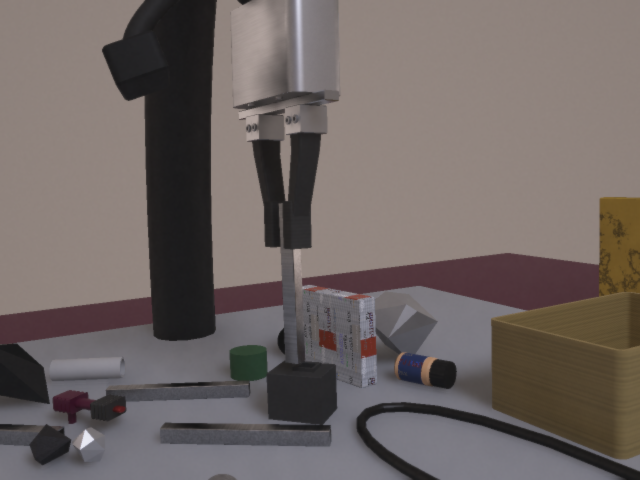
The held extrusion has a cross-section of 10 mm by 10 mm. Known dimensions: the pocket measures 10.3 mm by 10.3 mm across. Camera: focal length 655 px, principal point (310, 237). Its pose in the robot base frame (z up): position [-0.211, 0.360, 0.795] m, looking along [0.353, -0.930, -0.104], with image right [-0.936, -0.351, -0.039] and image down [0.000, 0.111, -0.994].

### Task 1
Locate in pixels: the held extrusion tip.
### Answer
(295, 361)
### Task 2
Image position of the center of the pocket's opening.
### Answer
(306, 364)
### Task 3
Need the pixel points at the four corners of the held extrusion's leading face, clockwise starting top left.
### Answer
(285, 362), (293, 358), (305, 360), (297, 364)
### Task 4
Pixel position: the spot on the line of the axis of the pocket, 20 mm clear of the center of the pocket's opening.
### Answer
(305, 336)
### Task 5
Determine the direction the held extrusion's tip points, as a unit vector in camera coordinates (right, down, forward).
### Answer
[0.04, 0.99, 0.10]
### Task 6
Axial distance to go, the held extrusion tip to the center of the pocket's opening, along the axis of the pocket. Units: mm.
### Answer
5 mm
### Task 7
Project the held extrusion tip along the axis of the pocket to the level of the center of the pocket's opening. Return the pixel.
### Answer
(295, 368)
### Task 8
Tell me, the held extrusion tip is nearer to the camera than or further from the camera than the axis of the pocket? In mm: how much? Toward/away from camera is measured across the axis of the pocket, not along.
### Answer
Unclear from this view: somewhere between 8 mm nearer and 2 mm further. A closer look or another angle would help.
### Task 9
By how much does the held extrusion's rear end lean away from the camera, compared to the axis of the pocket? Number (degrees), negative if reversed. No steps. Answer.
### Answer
0
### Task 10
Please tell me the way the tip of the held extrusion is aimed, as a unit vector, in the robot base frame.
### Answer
[0.00, 0.00, -1.00]
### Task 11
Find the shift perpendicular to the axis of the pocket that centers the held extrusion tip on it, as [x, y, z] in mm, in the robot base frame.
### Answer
[-4.7, -8.8, 0.0]
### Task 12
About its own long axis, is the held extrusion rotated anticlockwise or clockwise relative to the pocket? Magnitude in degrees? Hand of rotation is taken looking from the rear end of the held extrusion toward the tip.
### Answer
Can't tell exactly from this view: somewhere between 28 degrees clockwise and 3 degrees anticlockwise. I'd look again from closer, or from another side.
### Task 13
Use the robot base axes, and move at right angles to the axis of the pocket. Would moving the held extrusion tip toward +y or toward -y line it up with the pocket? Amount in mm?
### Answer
-y, 9 mm
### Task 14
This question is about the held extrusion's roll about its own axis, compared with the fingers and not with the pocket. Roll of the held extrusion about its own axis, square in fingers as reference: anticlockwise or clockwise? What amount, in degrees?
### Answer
Can't tell exactly from this view: probably between 11 degrees anticlockwise and 42 degrees anticlockwise. I'd look again from closer, or from another side.
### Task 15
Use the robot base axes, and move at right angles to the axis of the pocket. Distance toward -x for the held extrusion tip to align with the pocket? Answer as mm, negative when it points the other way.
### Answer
5
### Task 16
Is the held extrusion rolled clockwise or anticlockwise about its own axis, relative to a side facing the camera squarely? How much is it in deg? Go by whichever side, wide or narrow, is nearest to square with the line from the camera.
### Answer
Can't tell exactly from this view: somewhere between 58 degrees clockwise and 26 degrees clockwise. I'd look again from closer, or from another side.
